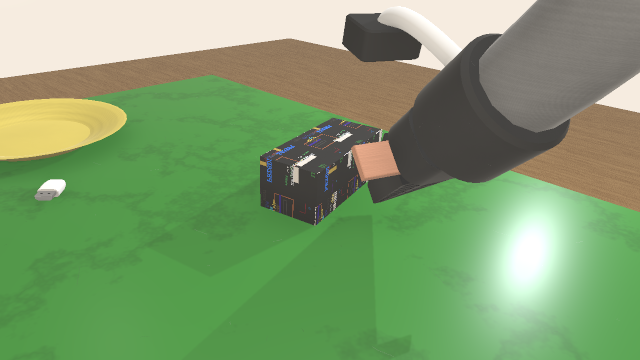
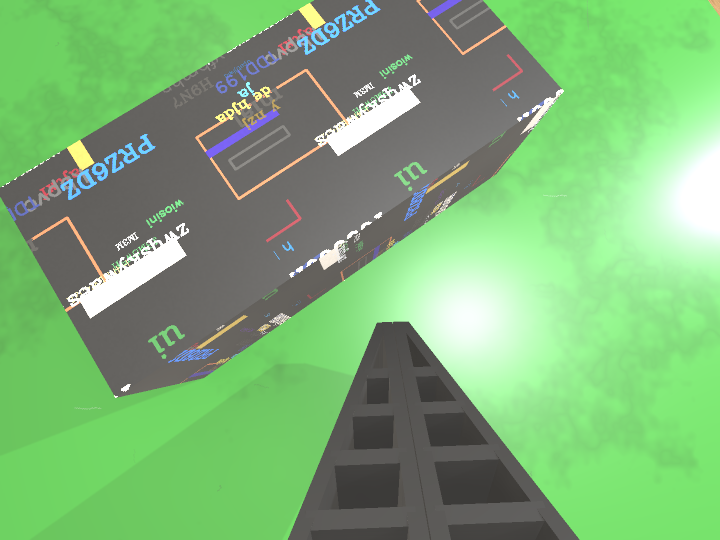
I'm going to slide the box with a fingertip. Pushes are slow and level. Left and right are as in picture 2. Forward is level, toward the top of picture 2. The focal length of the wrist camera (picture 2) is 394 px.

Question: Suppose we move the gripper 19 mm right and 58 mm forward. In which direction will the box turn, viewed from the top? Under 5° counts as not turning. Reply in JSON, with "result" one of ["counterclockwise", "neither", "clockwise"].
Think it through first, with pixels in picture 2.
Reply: The push goes from [392, 344] to [447, 163].
In picture 2, it goes mostly up.
The center of mass is at [302, 180]. Projected to the push's height, it's at [306, 192].
The push's line passes right of the center of mass.
Pushing up, right of the center of mass, turns it counterclockwise.
Answer: {"result": "counterclockwise"}
